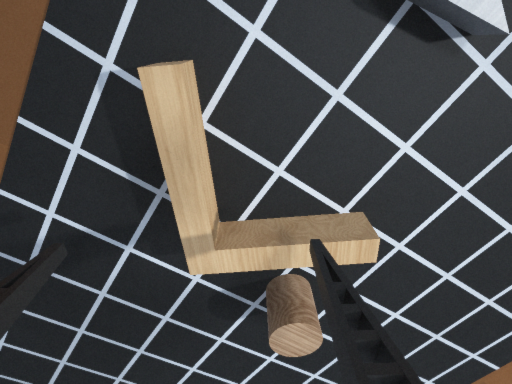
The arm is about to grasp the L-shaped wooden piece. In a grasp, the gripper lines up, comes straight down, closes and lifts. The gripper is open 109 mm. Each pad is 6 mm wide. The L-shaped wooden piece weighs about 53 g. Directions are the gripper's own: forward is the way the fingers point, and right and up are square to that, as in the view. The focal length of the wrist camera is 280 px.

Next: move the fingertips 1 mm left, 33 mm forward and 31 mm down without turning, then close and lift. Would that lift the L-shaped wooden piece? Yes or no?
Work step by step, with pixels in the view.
Open fingertips: (112, 252) and (293, 249)
Their height above the table: 13 mm
Way in: a finger hits the L-shaped wooden piece at (304, 261).
Answer: No
